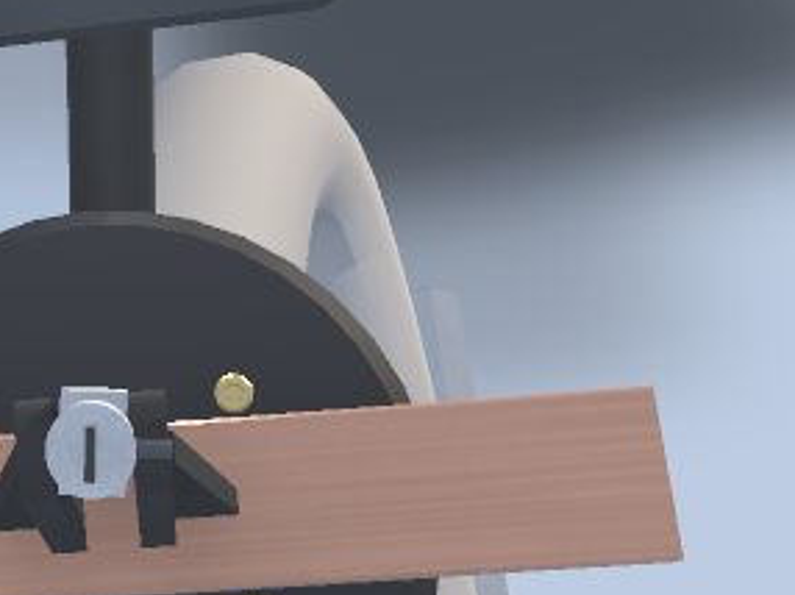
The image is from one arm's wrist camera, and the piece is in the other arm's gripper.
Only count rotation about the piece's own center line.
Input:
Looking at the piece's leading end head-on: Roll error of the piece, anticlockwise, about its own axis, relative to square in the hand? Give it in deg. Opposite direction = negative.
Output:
-6
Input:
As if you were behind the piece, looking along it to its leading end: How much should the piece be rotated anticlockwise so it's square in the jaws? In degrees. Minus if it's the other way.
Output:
-6
